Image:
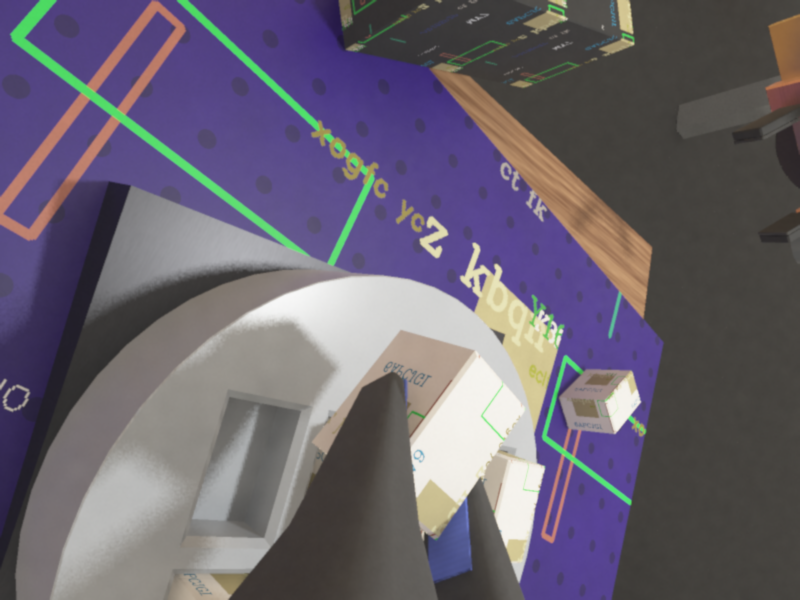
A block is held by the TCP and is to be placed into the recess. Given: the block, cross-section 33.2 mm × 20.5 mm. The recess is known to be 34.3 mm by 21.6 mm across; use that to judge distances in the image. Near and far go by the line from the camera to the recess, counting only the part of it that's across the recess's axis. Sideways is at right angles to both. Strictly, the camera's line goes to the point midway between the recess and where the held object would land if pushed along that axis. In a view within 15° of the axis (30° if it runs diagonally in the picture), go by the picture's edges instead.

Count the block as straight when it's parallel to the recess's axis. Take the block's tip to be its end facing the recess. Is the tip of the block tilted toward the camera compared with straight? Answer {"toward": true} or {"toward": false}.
{"toward": false}
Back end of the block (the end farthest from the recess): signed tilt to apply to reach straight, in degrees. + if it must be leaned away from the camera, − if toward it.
6°
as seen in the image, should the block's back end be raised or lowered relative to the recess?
it should be raised.
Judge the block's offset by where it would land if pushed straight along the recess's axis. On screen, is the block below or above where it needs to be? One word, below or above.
above
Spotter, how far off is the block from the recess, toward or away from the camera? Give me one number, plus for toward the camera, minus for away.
-8.5 mm
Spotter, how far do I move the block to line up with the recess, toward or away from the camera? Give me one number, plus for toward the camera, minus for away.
+8.5 mm
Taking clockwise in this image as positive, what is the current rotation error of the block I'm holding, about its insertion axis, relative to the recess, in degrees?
+25°
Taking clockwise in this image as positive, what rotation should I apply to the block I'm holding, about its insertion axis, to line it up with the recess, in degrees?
-25°
